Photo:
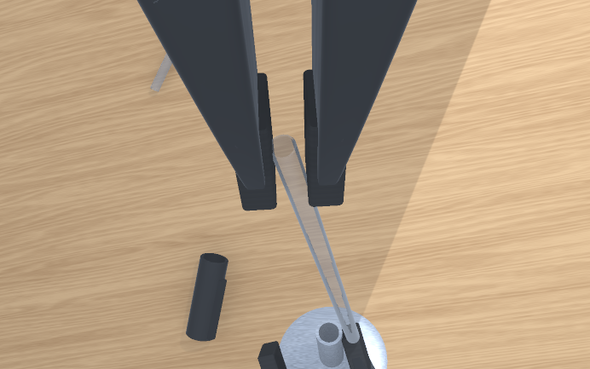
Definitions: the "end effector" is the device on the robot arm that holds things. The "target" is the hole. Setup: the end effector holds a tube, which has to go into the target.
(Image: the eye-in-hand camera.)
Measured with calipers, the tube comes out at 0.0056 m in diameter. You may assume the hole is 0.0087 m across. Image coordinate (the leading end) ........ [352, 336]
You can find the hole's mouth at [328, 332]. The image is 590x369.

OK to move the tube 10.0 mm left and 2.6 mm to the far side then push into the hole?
Not yet. Tilt the tube's back end 5.0° right and 5.6° to the far side, pivoting on its leading end. Then make that move, and guide it straight in.
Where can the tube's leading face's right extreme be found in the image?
[359, 336]
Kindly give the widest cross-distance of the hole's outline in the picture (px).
20 px
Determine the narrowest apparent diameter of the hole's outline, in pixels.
20 px
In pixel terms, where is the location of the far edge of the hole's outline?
[328, 322]
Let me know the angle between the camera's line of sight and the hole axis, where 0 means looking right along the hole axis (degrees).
19.8°
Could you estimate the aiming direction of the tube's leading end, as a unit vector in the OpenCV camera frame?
[0.20, 0.45, 0.87]
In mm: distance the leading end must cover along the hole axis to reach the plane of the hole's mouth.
0.5 mm
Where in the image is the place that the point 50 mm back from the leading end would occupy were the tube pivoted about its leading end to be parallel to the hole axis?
[351, 289]
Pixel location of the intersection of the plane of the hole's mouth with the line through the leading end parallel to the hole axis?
[352, 337]
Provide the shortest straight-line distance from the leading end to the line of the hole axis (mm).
10.3 mm
